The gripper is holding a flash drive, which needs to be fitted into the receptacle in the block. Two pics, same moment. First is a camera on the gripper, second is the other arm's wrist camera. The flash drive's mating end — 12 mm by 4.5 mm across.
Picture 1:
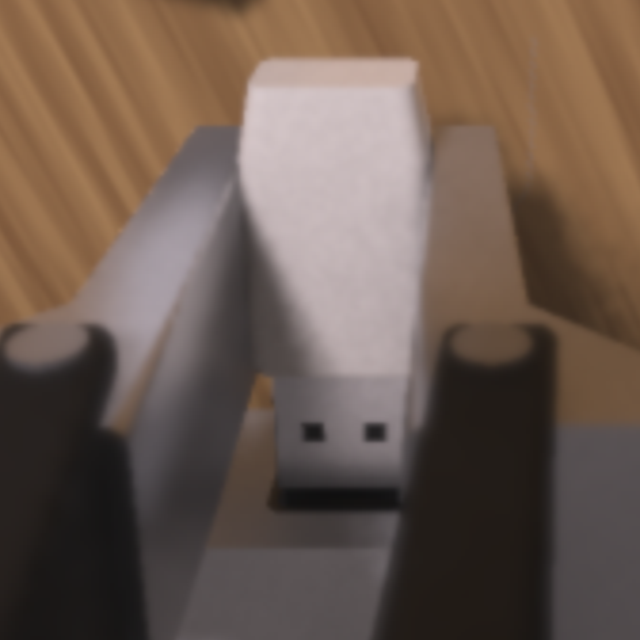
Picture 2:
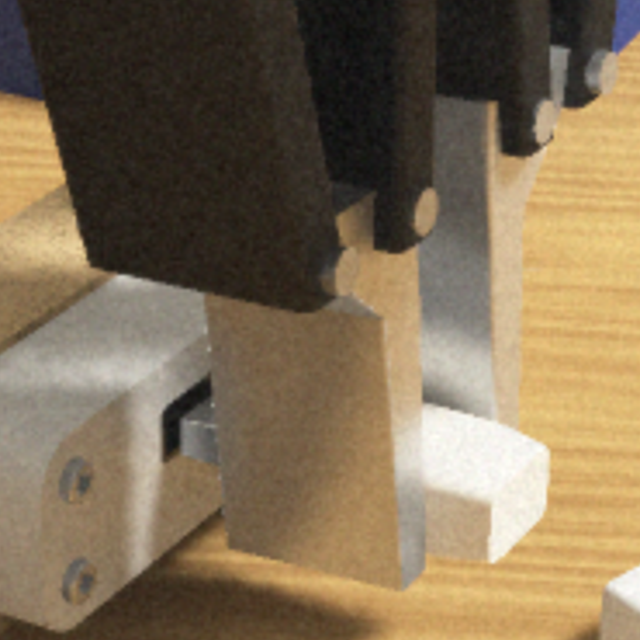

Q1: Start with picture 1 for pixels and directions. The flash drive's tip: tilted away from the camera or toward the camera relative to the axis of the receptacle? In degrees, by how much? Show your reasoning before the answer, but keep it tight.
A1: If it were straight, the flash drive would be seen about 58° from end-on
It's seen about 58° from end-on
Its rear end leans 58 - 58 = 0°
Final answer: 0 degrees

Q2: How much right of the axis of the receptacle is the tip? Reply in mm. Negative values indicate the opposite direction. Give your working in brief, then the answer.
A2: Tip at [349, 476], receptacle at [352, 490]
Gap along the axis ≈ 1.5 mm
Pushed straight in, it lands at [349, 490]
Its miss has a component of 2.5 px left
Scale that way ≈ 11.42 px/mm
Offset = 2.5 / 11.42 = 0.2 mm
Final answer: -0.2

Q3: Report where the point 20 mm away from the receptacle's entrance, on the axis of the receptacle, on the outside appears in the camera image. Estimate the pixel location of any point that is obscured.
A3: [345, 281]

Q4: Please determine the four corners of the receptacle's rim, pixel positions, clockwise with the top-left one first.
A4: [285, 474], [424, 474], [421, 506], [277, 506]

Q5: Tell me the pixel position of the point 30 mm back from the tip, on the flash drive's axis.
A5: [337, 152]

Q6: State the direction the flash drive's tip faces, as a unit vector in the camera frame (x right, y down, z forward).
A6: [0.00, 0.96, 0.27]

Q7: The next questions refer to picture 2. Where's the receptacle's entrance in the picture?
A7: [196, 411]

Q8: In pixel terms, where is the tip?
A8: [209, 413]

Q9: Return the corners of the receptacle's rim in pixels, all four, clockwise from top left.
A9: [164, 414], [227, 366], [227, 408], [165, 456]

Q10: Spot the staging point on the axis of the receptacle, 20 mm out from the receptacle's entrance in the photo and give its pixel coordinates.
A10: [361, 459]

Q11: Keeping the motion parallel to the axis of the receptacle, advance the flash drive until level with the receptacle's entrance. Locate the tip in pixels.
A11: [197, 409]
